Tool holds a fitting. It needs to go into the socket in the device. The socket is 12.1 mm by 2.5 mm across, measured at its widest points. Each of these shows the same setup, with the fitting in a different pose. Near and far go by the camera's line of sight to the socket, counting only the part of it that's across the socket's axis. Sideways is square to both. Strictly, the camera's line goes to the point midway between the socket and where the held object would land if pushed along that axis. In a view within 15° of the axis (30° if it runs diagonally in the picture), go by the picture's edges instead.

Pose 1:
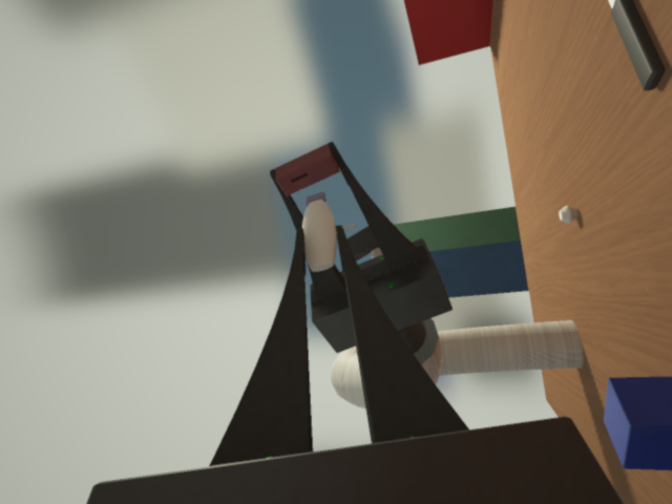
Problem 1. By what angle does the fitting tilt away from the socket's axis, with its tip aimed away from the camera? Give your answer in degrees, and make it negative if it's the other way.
5

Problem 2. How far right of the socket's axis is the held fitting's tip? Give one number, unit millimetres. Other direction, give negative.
9

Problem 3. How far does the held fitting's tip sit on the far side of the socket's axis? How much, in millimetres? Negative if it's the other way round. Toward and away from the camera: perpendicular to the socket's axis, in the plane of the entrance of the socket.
1
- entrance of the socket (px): x=299, y=177

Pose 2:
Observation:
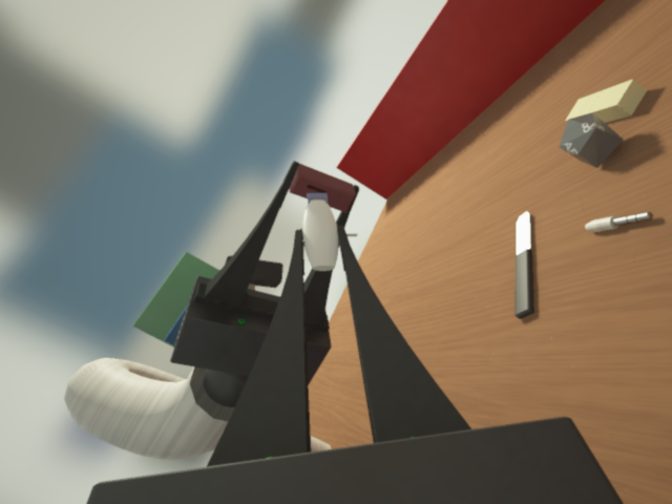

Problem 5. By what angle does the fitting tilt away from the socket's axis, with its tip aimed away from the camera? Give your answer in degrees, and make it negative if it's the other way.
-1

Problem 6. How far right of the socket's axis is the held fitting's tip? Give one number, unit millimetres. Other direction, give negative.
0

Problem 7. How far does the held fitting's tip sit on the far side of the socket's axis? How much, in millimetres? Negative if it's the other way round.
0
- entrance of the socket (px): x=316, y=189

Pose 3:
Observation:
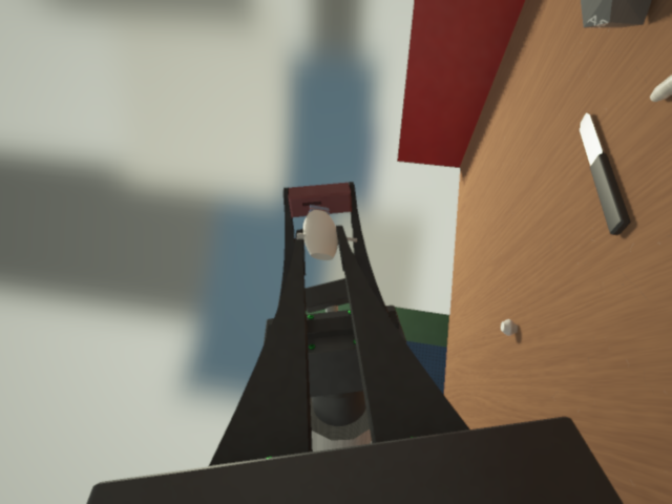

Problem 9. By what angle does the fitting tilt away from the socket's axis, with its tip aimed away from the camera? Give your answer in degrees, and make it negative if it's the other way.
9

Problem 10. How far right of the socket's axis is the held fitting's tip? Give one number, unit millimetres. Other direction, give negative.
4

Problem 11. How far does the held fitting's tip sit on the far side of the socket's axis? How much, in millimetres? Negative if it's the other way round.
0
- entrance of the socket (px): x=312, y=203

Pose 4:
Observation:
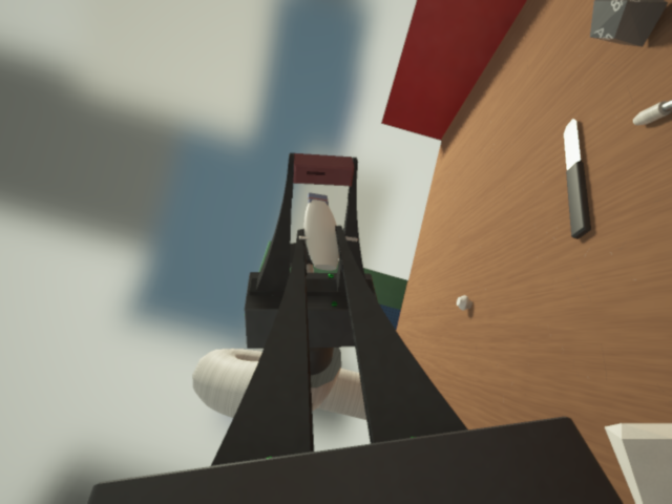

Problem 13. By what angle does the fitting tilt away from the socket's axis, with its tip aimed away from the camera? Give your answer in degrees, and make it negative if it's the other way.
4

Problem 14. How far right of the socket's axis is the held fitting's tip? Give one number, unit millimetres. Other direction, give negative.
0

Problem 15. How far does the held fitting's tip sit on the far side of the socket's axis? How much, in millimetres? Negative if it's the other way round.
0
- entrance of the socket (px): x=315, y=173

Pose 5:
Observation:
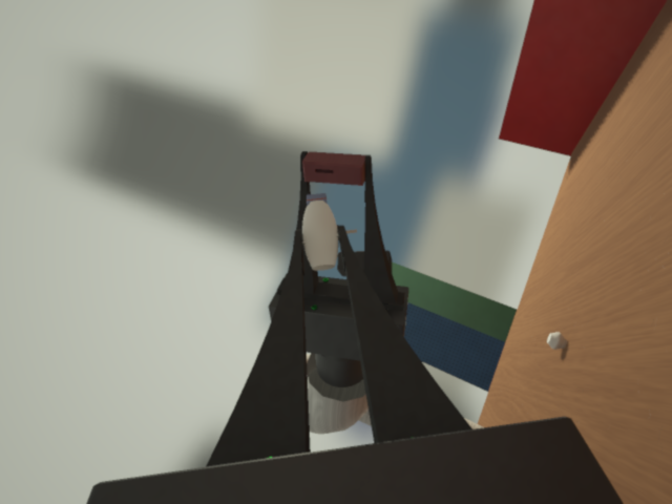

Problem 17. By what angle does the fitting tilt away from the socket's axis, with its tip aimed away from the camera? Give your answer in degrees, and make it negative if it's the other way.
10

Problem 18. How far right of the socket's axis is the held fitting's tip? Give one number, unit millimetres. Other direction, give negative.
3

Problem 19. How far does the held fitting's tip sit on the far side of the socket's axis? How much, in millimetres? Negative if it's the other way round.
5
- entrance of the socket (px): x=324, y=171

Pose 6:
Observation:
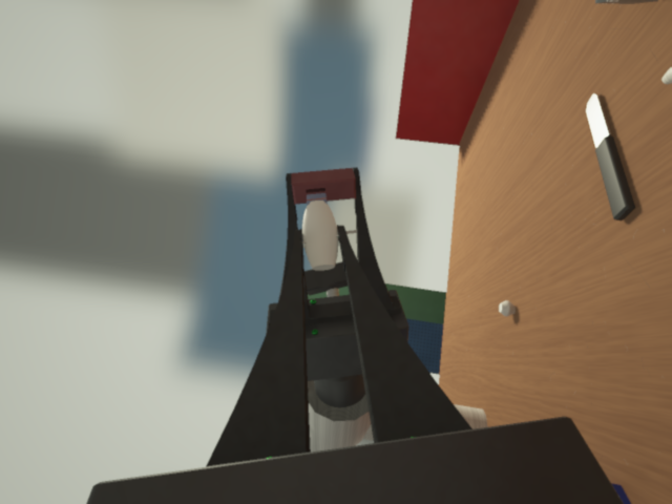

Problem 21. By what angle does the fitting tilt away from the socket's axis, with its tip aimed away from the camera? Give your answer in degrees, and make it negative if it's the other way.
0

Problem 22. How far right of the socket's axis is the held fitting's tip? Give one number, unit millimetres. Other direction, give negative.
0

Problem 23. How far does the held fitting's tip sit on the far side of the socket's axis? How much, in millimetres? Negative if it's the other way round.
0
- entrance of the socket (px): x=315, y=190

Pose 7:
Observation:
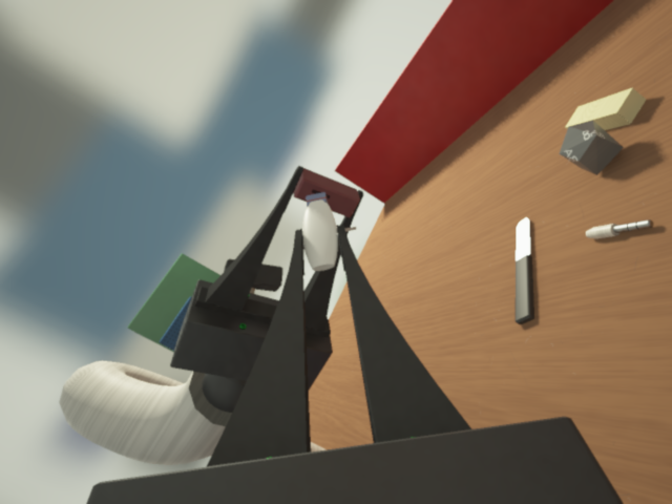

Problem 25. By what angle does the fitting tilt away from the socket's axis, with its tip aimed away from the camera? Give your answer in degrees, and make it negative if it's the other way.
0

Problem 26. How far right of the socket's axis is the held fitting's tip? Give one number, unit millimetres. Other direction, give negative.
-3

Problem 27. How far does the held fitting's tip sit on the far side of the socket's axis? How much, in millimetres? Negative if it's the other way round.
-2
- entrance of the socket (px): x=320, y=194
